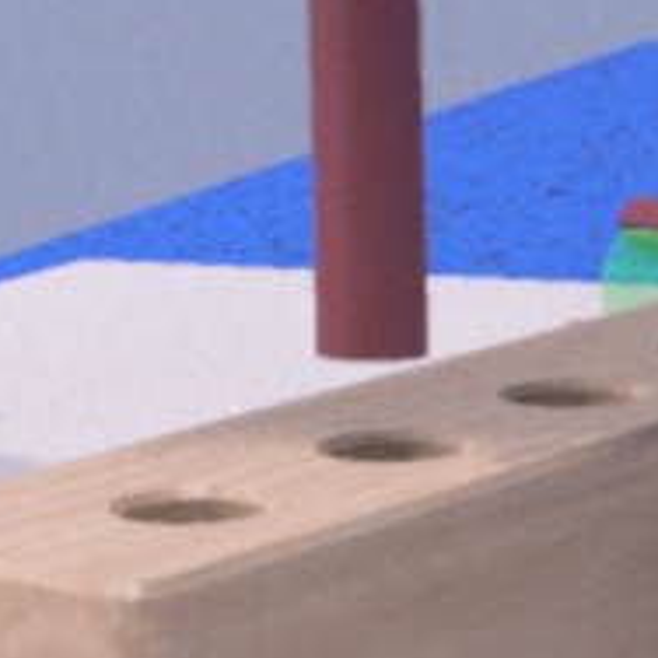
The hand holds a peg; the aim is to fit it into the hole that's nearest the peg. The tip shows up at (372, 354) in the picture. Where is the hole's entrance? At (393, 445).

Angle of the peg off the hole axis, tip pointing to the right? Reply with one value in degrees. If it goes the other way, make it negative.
-2

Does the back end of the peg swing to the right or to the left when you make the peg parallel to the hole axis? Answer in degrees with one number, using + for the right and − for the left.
-2

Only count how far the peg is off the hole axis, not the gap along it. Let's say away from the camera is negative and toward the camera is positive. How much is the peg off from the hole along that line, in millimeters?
+4.0 mm

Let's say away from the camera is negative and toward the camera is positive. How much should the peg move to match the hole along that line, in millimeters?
-4.0 mm
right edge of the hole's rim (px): (464, 443)
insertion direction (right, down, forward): [0.07, 1.00, 0.02]
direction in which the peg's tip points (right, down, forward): [0.02, 1.00, -0.02]
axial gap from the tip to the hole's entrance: 7.7 mm
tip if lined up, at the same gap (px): (387, 344)
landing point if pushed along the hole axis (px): (378, 457)
